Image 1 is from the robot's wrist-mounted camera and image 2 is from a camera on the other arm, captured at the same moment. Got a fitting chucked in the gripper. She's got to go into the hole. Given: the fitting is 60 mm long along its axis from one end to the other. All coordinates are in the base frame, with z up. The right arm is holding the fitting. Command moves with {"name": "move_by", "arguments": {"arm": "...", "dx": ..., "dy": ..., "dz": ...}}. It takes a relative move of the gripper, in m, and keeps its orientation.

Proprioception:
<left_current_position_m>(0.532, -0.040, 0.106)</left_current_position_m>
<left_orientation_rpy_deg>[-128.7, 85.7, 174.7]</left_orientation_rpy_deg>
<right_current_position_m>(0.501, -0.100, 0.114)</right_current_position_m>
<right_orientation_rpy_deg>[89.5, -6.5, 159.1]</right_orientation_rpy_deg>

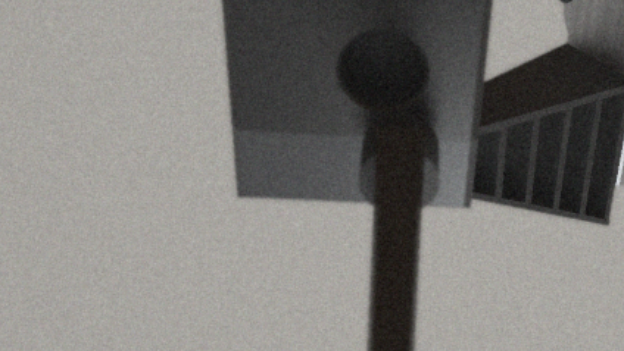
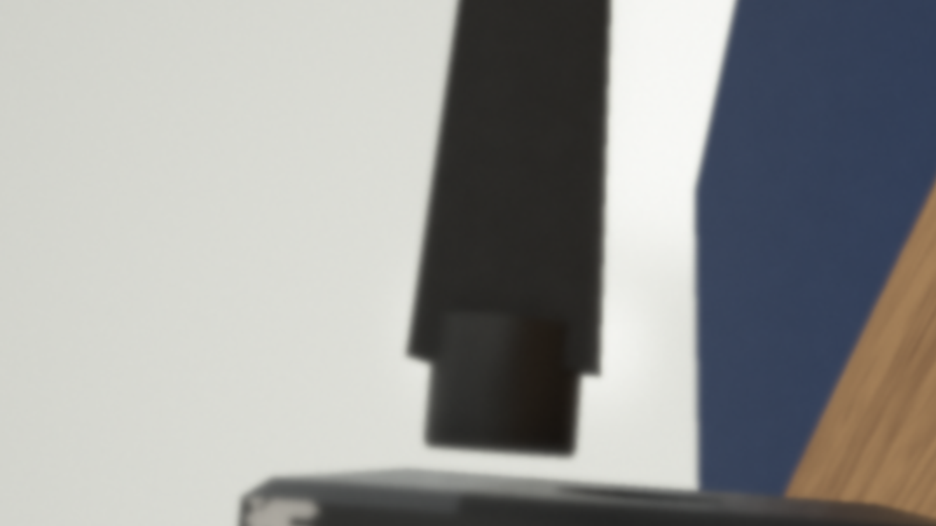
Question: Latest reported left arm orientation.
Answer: [-128.7, 85.7, 174.7]
